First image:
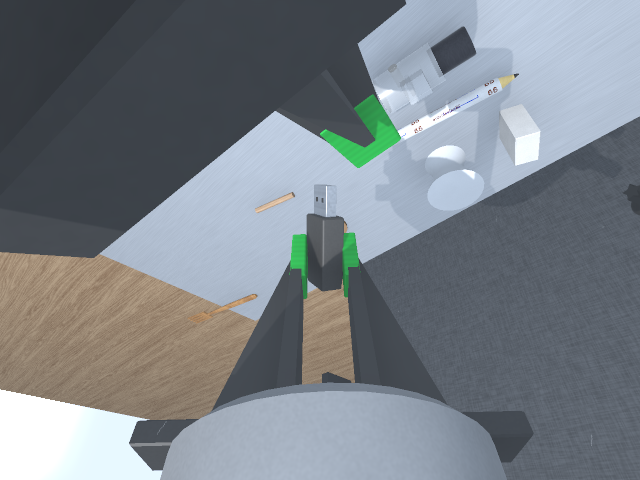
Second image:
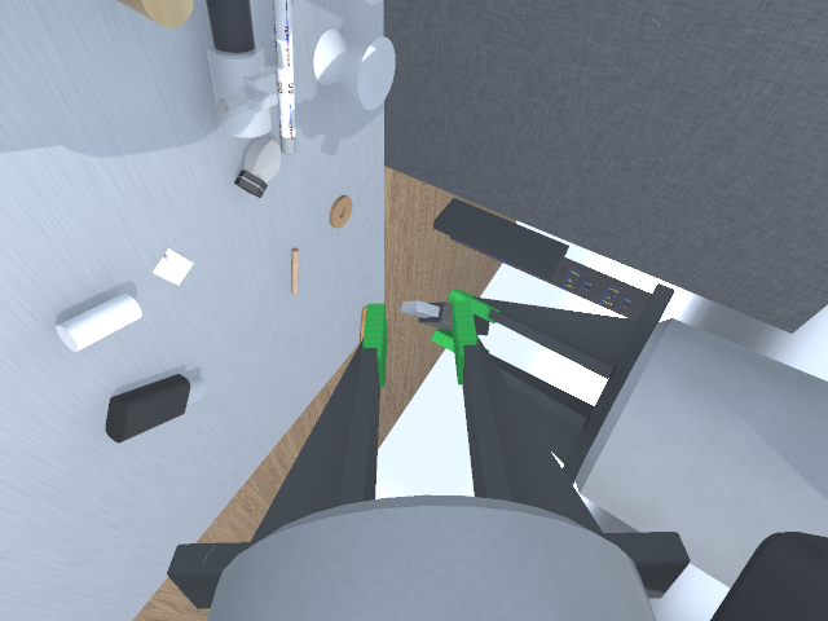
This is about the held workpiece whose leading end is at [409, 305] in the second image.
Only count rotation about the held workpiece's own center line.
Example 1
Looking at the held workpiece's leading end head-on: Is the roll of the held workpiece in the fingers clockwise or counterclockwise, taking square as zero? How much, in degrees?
24 degrees counterclockwise
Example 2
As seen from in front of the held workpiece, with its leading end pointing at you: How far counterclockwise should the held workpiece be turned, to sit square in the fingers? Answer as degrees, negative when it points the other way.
-24
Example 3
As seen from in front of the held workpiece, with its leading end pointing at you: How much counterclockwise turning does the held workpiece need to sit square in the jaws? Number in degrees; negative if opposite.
-24
